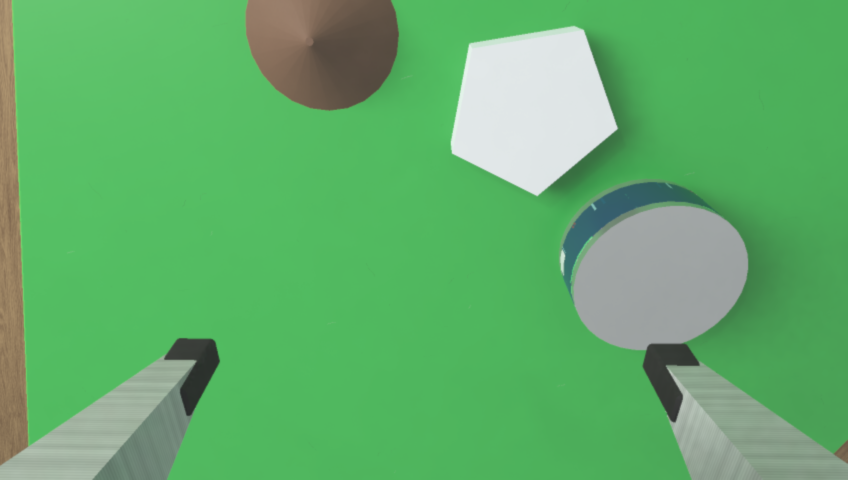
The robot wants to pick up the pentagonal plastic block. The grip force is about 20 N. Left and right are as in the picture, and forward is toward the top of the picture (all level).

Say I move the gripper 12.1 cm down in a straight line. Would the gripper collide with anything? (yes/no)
no
